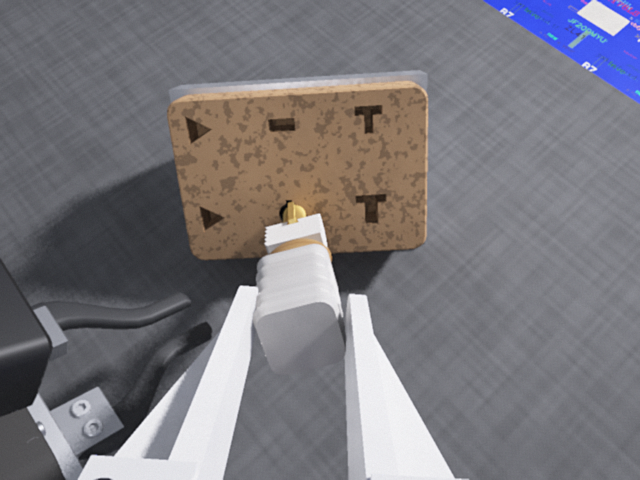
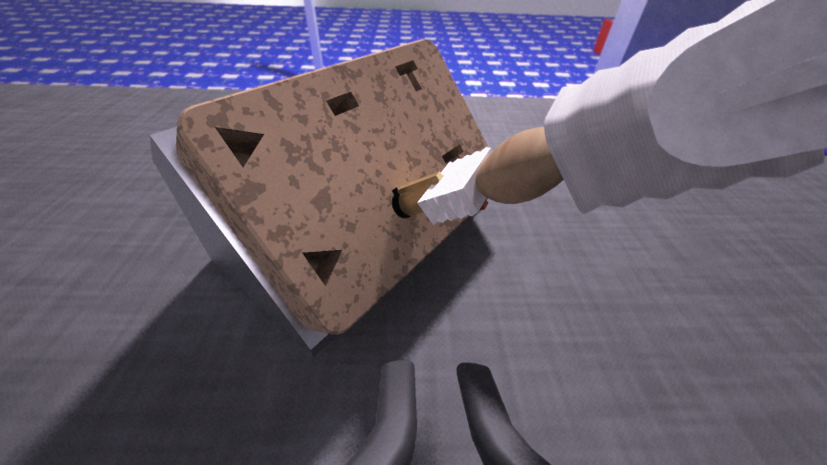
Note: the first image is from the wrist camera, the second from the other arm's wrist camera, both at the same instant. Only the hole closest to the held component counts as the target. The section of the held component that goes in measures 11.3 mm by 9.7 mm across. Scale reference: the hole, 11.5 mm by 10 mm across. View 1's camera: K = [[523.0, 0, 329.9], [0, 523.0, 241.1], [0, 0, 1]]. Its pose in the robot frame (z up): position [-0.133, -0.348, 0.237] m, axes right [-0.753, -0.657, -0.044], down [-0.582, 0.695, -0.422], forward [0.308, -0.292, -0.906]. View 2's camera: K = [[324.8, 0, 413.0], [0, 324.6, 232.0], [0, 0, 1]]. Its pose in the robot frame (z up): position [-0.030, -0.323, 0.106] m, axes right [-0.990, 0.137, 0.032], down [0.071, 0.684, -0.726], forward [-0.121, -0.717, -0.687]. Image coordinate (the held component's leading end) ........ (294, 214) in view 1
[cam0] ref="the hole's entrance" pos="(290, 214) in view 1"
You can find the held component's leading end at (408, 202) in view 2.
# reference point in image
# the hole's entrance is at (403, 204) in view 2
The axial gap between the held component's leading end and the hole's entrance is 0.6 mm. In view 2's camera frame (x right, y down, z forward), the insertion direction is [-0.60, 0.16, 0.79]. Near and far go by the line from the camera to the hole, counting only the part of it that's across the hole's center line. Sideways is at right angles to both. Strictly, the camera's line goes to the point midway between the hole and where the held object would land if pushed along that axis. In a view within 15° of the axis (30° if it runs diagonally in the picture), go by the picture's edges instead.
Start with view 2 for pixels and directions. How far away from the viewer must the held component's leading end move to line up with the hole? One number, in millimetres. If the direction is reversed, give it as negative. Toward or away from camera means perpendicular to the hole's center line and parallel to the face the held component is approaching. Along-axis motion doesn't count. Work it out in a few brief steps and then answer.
View 2: leading end at (408, 202), hole at (403, 204)
View 1: leading end at (294, 214), hole at (290, 214)
Let g be the gap along the axis, d the offset away from view 2's camera, and s the offset downward in view 2
s ≈ 0.0 mm
In view 2 it looks 1.9 mm out along the axis: 0.62 g + 0.79 d = 1.9
In view 1 it looks 2.0 mm across the axis (right is positive): 1.0 d + 0.09 s = 2.0
Solving: g = 0.5 mm, d = 2.0 mm
Answer: -2.0

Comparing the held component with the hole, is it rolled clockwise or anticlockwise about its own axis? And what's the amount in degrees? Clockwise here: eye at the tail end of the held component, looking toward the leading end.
10° anticlockwise

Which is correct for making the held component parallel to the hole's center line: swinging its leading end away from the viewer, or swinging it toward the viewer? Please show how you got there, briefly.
If it were straight, the held component would be seen about 39° from end-on
It's seen about 44° from end-on
Its tail end leans 44 - 39 = 5° away from the viewer, so its leading end points toward the viewer
Answer: away
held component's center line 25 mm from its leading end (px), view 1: (295, 239)
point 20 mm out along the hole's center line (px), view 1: (286, 230)
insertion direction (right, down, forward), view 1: [0.00, -0.38, 0.92]
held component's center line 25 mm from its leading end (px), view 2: (463, 184)
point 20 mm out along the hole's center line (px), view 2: (440, 189)
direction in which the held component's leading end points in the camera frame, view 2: [-0.68, 0.15, 0.72]
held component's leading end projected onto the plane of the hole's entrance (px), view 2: (407, 203)
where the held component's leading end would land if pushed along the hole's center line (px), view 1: (294, 214)

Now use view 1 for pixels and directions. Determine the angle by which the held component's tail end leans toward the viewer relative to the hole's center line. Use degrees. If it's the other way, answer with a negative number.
-2

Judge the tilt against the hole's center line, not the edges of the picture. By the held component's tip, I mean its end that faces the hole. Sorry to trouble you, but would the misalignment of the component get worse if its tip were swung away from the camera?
No
